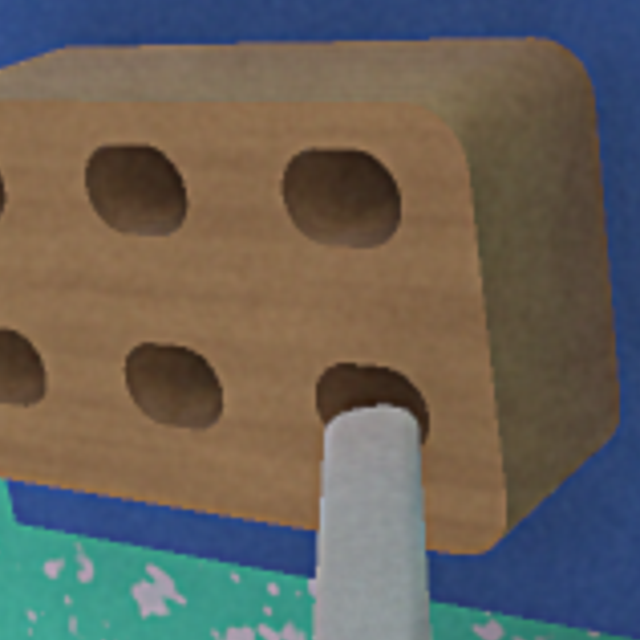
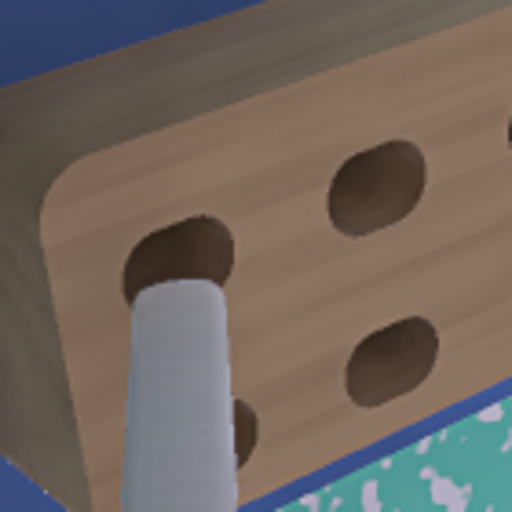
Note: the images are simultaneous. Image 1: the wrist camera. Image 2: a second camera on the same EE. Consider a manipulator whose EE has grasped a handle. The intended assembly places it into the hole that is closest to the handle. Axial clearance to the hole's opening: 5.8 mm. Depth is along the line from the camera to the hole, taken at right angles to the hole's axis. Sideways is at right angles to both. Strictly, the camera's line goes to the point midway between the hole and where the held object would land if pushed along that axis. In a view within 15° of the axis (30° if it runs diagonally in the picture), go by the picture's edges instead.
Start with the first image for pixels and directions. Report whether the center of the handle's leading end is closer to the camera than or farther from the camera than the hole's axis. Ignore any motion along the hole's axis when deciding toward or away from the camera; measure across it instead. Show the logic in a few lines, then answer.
The first image: leading end at (371, 422), hole at (371, 410)
The second image: leading end at (179, 294), hole at (179, 267)
Let g be the gap along the axis, d the offset away from the first image's camera, and s the offset downward in the first image
s ≈ 1.4 mm
In the first image it looks 0.9 mm out along the axis: 0.66 g + 0.75 d = 0.9
In the second image it looks 3.5 mm across the axis (down is positive): -0.98 d - 0.2 s = 3.5
Solving: g = 5.7 mm, d = -3.9 mm
So: closer
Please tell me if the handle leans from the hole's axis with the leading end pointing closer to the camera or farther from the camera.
farther
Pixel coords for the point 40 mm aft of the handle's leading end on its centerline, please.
(371, 568)
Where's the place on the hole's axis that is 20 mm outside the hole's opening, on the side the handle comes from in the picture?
(290, 468)
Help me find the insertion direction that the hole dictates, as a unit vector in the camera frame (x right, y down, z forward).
[0.54, -0.40, 0.74]
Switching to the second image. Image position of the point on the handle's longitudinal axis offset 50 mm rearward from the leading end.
(179, 471)
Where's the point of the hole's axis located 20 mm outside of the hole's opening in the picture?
(259, 310)
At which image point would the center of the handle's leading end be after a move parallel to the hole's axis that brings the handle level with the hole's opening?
(157, 282)
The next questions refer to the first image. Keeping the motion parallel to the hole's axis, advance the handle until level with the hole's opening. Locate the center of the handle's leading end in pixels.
(393, 406)
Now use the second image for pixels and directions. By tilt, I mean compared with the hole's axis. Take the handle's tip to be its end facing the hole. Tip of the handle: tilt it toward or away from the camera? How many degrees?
Toward, 26°
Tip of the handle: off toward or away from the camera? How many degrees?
Away, 26°
